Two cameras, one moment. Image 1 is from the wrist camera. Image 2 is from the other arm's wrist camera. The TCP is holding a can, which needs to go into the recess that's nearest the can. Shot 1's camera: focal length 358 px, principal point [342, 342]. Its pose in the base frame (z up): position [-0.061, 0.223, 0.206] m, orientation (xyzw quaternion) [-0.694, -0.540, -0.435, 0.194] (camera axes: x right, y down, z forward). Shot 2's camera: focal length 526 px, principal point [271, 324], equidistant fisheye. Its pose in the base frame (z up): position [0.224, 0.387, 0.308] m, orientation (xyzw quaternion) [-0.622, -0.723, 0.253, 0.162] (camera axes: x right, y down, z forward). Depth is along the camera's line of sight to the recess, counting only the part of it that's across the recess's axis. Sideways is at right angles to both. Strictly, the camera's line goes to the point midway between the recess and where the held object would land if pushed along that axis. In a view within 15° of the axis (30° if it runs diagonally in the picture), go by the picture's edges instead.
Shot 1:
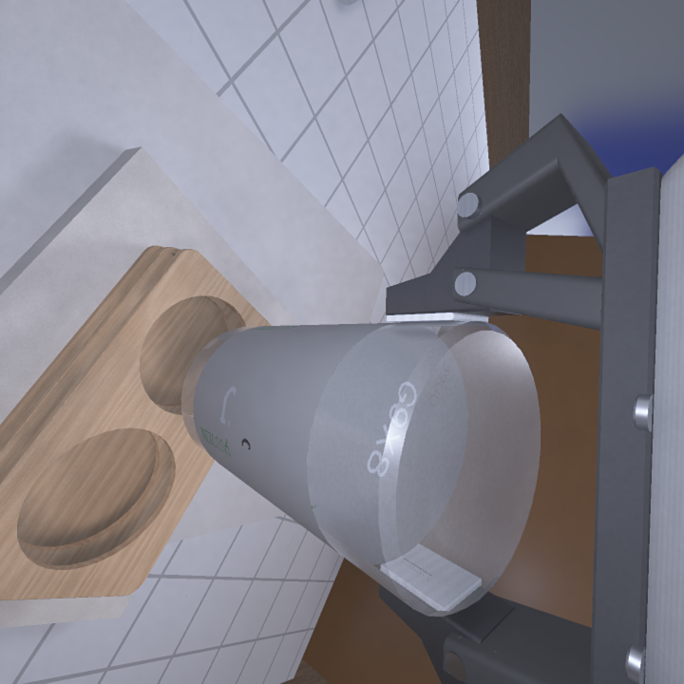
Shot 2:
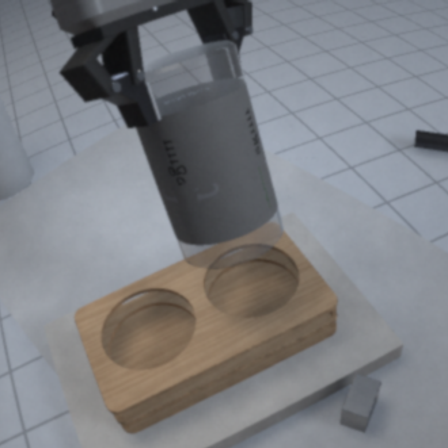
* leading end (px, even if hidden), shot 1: [250, 393]
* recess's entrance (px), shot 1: [202, 356]
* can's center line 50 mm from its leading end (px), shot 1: [316, 413]
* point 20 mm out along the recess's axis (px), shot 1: [226, 365]
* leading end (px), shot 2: [233, 241]
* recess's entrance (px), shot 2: [251, 278]
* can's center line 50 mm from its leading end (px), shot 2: [208, 164]
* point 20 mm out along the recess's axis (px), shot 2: [247, 258]
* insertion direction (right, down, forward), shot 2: [0.08, 0.57, 0.82]
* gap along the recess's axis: 41.2 mm
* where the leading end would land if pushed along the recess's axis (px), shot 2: [242, 285]
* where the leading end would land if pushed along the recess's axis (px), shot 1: [196, 371]

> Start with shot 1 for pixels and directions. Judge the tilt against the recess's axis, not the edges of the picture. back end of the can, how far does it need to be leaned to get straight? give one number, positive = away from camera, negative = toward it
+19°

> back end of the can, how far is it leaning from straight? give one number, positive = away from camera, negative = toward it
-19°

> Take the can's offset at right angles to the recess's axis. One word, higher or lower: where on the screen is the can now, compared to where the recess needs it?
lower

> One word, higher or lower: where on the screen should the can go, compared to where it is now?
higher

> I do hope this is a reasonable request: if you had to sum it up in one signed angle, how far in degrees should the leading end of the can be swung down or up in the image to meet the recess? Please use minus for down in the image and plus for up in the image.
+3°

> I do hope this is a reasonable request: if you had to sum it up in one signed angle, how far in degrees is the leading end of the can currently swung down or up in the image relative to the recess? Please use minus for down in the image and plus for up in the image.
-3°
